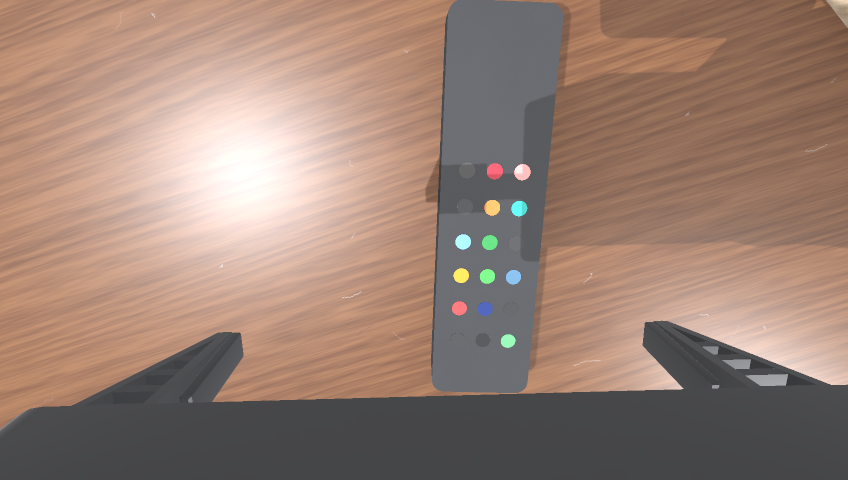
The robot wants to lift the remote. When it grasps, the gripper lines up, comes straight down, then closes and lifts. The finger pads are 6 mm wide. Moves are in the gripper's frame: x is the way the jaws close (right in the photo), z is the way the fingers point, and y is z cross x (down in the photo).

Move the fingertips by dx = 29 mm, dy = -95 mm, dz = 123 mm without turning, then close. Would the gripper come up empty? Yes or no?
Yes

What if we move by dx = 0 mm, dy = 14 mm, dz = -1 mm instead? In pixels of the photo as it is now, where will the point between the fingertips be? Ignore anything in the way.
(444, 391)

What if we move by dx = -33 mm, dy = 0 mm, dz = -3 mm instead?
(303, 348)

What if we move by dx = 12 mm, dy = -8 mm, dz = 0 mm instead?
(496, 305)

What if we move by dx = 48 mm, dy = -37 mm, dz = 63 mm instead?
(574, 153)
